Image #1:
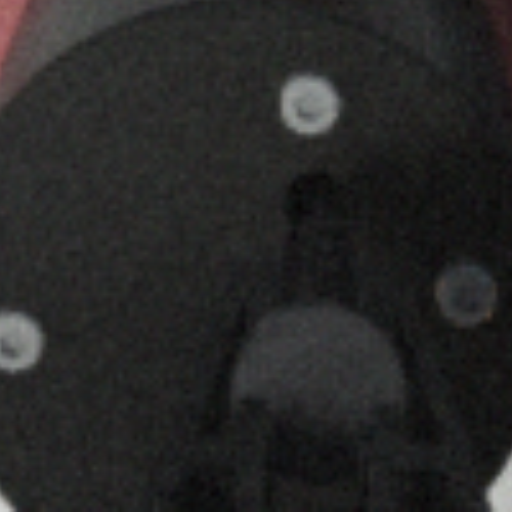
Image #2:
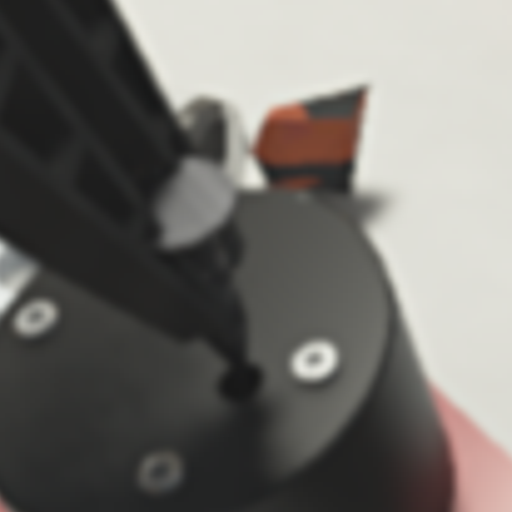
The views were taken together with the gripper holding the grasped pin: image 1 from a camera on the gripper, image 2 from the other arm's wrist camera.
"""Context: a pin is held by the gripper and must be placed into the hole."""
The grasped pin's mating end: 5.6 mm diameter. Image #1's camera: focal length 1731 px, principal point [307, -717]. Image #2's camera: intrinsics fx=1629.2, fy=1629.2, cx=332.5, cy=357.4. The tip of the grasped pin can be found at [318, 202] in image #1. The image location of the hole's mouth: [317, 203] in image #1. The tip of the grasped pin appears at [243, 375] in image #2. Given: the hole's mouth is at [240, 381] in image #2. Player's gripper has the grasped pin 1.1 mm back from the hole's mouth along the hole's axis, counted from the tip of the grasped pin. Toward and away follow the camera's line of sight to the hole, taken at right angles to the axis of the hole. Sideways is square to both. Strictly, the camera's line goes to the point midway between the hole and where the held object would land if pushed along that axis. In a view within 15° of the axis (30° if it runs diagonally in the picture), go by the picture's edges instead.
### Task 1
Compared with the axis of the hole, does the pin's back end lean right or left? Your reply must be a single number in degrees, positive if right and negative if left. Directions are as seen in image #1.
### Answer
0

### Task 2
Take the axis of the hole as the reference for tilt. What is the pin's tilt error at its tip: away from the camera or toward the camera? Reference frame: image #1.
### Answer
The tip is off by 4° away from the camera.

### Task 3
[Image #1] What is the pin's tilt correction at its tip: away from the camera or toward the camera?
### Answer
The tip needs 4° toward the camera.
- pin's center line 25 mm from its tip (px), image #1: [318, 368]
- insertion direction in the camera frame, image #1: [0.01, -0.02, 1.00]
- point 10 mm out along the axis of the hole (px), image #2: [212, 326]
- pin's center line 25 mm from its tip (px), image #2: [185, 224]
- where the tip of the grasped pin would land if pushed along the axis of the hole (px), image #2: [246, 381]
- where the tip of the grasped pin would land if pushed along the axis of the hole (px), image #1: [318, 195]
